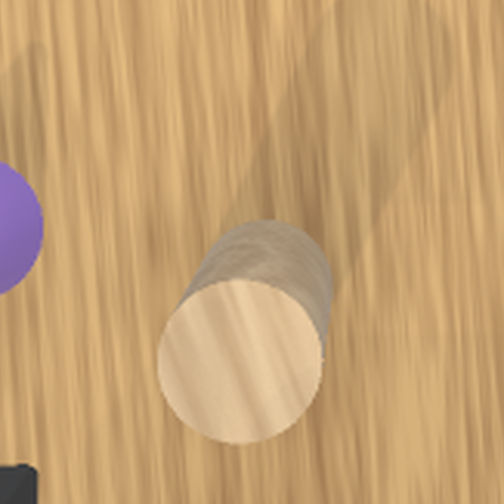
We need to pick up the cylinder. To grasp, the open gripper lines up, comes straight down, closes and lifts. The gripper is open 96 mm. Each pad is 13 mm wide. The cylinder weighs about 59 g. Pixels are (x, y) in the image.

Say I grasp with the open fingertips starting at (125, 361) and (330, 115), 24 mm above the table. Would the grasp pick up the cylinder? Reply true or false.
false
